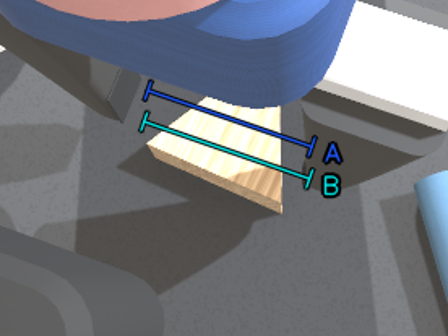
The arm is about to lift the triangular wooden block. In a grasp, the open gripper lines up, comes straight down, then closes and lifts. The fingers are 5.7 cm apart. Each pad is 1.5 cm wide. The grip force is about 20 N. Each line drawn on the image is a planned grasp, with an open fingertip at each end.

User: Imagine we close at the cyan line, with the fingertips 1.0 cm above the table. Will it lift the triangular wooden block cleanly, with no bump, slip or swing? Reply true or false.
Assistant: true
